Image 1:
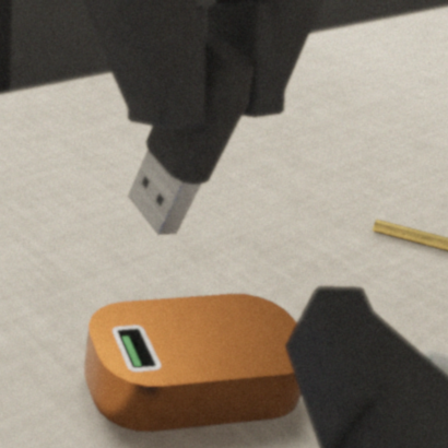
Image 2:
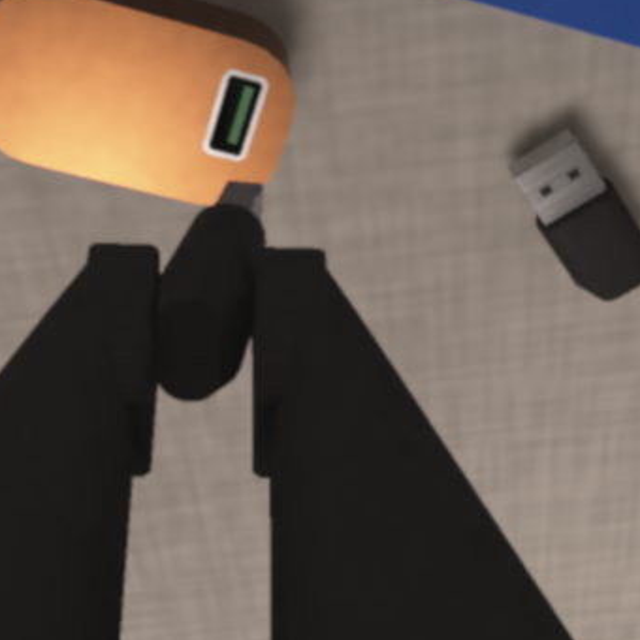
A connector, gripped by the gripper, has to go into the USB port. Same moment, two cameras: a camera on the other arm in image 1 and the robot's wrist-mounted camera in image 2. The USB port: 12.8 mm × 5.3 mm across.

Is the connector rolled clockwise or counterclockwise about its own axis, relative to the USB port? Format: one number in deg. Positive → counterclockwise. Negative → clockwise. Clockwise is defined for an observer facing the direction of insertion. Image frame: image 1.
14

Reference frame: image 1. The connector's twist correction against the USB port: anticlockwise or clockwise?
The twist correction is clockwise.

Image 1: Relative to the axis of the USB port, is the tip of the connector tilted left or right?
Left

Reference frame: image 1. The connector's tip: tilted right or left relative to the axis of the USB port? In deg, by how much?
Left, 14 deg

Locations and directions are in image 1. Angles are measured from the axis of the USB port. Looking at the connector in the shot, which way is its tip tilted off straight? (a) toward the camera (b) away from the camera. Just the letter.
b

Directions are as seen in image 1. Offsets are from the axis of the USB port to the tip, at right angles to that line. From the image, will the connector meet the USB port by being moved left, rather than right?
No

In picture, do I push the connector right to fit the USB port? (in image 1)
Yes
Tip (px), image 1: (151, 215)
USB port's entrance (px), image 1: (136, 347)
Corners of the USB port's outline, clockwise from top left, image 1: (115, 329), (139, 327), (157, 366), (132, 368)
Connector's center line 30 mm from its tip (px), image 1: (218, 69)
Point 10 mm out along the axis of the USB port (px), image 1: (141, 310)
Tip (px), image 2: (243, 227)
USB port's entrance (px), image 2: (235, 116)
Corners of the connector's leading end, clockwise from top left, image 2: (227, 179), (264, 182), (259, 273), (223, 270)
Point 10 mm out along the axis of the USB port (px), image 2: (235, 144)
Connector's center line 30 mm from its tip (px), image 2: (195, 335)
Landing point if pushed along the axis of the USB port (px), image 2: (240, 120)
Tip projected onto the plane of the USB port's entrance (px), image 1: (131, 346)

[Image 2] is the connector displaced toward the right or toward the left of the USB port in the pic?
toward the right
